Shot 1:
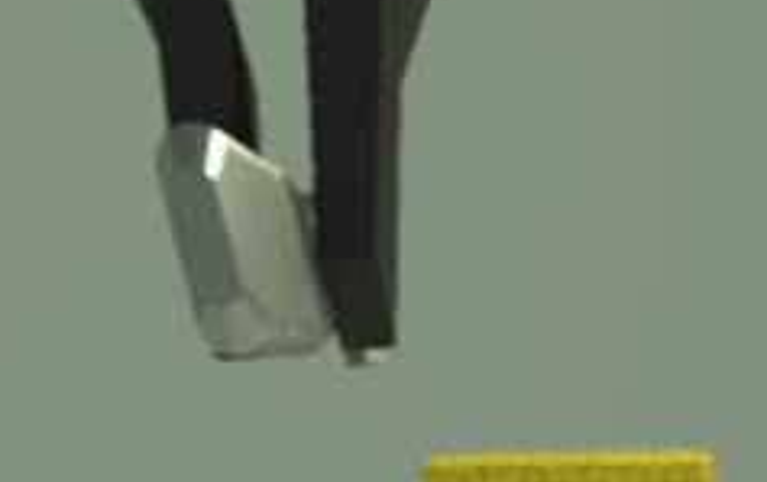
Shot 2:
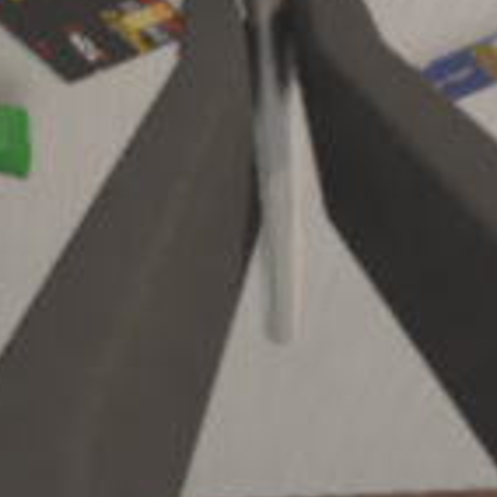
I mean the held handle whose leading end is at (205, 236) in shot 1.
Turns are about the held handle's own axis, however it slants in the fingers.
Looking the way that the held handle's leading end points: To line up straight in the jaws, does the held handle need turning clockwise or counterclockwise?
Counterclockwise
